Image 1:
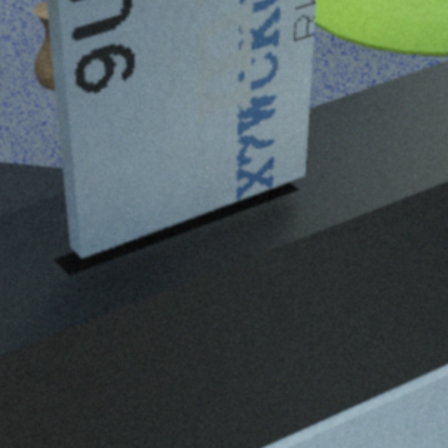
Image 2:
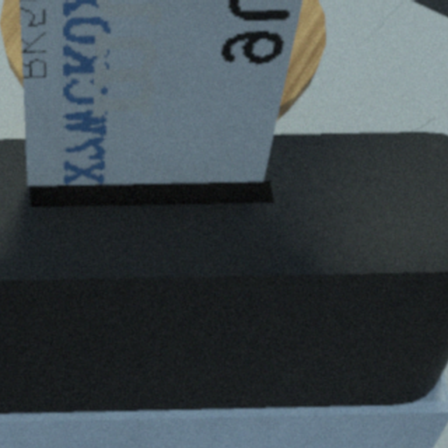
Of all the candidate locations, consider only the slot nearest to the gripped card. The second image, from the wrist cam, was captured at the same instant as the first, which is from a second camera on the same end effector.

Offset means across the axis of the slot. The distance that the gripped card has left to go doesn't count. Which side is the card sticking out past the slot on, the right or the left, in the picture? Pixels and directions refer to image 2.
left
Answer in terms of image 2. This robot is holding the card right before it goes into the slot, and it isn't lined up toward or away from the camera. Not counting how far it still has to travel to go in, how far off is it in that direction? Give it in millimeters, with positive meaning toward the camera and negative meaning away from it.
-1 mm
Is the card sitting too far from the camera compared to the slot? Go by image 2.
Yes
